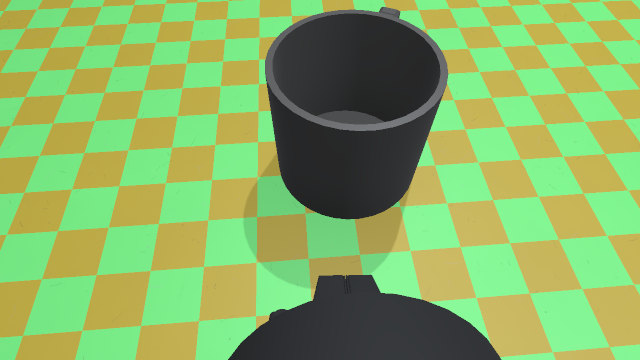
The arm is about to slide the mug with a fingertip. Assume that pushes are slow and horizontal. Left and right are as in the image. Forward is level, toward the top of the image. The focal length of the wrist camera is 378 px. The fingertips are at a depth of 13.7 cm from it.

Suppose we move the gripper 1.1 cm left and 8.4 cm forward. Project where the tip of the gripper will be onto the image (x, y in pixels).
[316, 116]

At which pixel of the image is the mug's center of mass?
[352, 119]

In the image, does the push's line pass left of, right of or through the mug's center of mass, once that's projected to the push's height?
Left of it

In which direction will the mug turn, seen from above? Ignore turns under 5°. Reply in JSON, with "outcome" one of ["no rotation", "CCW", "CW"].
{"outcome": "CW"}

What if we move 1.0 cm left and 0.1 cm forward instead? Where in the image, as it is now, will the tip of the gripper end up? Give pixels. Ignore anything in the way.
[317, 285]

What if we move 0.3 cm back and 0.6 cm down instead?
[344, 300]

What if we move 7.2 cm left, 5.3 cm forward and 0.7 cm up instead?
[172, 158]

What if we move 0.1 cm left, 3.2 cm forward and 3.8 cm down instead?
[336, 248]

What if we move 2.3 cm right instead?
[409, 286]

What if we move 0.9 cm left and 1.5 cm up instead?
[319, 271]

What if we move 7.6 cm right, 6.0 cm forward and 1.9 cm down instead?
[493, 178]

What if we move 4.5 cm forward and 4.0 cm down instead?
[337, 226]
